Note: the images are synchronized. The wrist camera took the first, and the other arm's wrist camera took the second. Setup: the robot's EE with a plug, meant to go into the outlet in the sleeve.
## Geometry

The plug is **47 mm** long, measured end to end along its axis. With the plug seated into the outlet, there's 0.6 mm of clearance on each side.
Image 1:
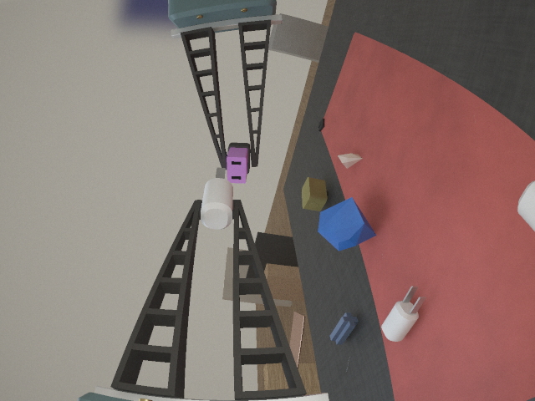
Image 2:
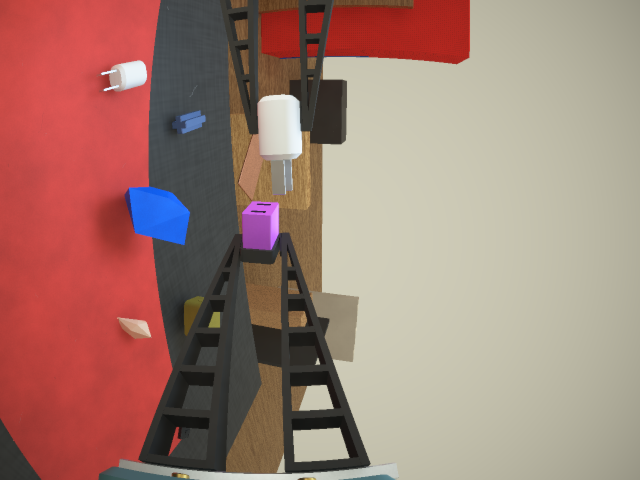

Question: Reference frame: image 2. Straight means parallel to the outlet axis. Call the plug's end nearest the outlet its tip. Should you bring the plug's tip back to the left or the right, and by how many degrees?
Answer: The left, 4°
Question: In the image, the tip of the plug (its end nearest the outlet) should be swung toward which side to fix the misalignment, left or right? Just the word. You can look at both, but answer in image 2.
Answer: left
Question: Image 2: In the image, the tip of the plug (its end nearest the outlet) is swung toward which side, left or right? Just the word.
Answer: right
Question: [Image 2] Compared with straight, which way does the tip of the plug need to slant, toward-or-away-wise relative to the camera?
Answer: Away from the camera
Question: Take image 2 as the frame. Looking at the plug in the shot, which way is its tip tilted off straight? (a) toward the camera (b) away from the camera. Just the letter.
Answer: a
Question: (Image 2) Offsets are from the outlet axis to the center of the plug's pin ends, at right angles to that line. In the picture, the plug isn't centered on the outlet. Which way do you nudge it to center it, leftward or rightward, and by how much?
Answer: Leftward, 10.8 mm
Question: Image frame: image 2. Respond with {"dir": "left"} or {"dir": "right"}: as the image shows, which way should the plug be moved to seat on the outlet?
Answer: {"dir": "left"}
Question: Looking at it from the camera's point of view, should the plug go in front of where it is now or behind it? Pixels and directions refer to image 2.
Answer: behind
